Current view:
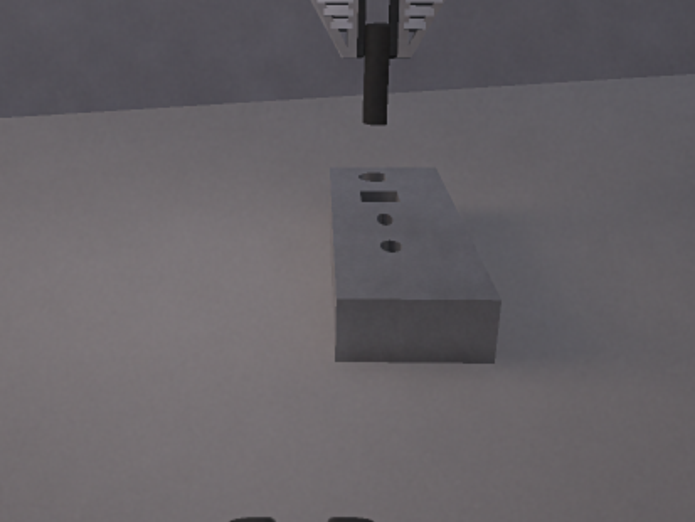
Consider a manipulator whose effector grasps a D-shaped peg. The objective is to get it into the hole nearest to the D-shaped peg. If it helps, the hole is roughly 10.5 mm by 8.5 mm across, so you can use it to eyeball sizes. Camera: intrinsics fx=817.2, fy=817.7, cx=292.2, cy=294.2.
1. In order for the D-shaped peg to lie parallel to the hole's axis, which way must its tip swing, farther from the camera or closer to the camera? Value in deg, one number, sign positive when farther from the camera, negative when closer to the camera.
0

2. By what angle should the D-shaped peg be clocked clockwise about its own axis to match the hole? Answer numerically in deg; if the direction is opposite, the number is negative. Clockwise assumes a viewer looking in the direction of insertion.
0
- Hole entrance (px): (375, 177)
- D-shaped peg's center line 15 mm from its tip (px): (379, 72)
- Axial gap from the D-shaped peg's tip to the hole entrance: 17.4 mm
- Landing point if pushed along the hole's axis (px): (375, 176)
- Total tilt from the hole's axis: 0°
